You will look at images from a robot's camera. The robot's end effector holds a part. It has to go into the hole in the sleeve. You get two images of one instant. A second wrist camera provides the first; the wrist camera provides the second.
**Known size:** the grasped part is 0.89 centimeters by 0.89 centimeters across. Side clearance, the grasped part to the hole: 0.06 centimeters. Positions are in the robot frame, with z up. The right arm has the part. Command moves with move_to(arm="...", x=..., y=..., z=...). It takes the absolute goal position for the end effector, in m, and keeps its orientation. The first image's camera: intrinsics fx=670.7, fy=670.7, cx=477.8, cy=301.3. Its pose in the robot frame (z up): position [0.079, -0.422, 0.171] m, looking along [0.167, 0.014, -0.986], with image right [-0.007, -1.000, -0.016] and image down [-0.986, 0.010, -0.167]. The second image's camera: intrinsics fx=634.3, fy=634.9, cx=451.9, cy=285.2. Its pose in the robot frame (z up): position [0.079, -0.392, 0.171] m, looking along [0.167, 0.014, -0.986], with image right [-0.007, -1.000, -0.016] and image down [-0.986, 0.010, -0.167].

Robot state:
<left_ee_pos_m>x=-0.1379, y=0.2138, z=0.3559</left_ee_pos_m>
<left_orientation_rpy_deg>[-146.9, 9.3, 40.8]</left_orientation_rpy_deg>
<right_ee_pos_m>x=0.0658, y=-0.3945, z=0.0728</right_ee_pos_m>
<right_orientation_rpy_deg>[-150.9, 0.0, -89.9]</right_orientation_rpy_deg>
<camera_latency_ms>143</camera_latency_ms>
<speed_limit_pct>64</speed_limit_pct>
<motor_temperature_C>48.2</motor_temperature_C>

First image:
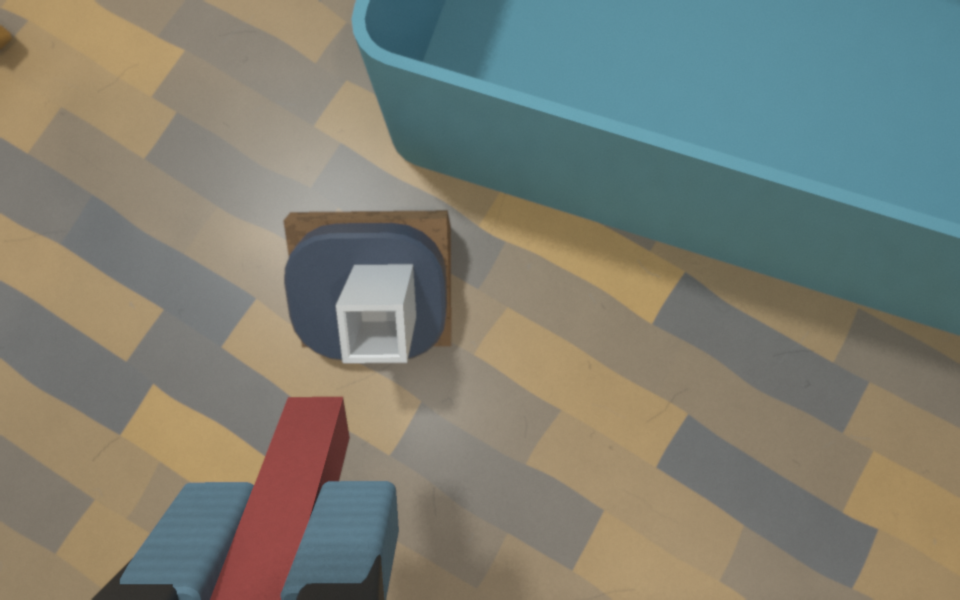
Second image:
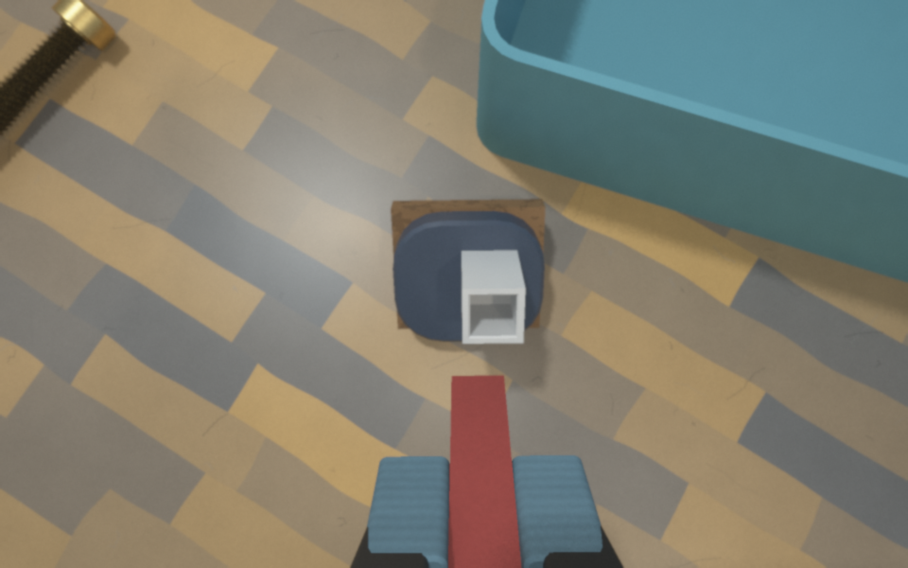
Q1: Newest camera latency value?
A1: 143 ms
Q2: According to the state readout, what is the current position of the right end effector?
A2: x=0.0658, y=-0.3945, z=0.0728
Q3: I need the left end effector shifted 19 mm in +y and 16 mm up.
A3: move_to(arm="left", x=-0.1379, y=0.2328, z=0.3719)
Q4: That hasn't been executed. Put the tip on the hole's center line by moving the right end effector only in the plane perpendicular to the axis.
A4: move_to(arm="right", x=0.0654, y=-0.3987, z=0.0725)
